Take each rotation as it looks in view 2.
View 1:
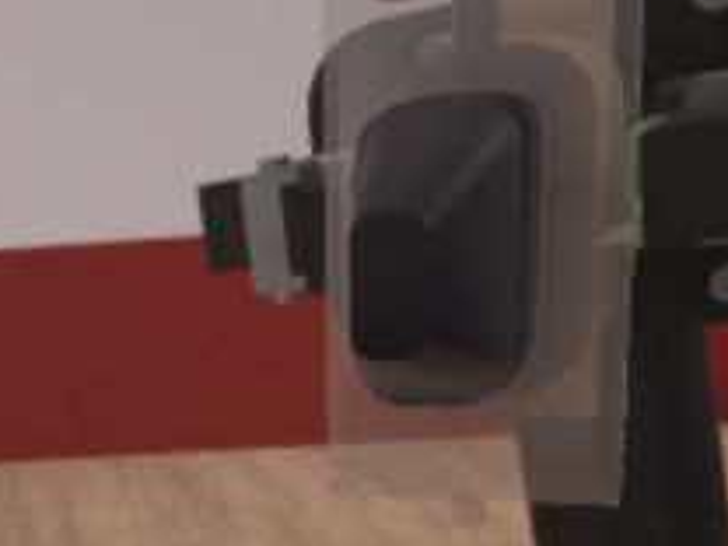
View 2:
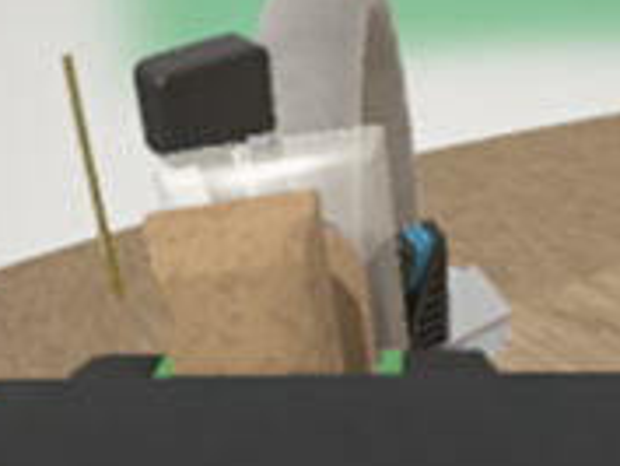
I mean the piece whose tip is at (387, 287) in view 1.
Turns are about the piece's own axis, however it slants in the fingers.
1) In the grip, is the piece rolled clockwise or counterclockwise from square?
counterclockwise
